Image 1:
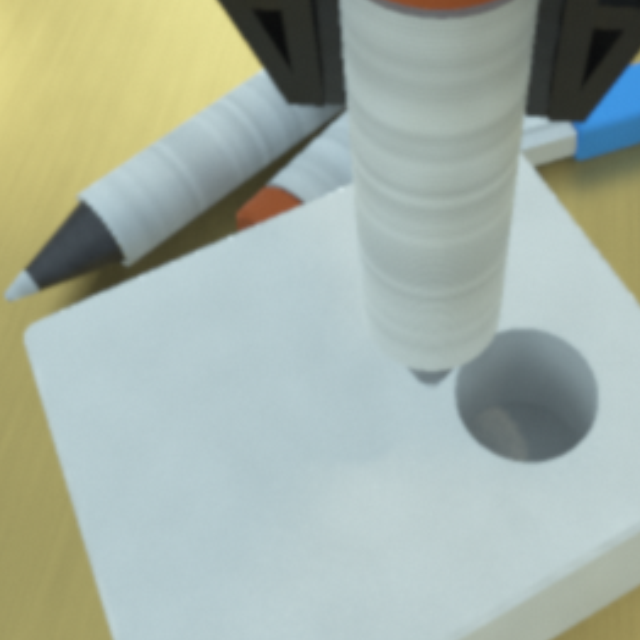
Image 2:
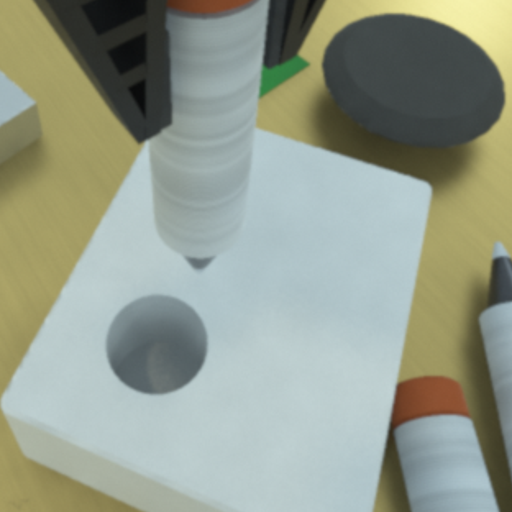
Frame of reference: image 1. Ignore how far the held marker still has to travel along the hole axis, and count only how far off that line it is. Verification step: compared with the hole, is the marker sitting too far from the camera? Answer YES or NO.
NO
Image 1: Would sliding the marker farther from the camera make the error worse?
No
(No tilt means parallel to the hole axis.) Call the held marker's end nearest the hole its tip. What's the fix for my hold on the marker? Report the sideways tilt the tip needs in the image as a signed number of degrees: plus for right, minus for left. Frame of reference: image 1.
2.4°
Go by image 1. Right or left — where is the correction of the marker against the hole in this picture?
Right
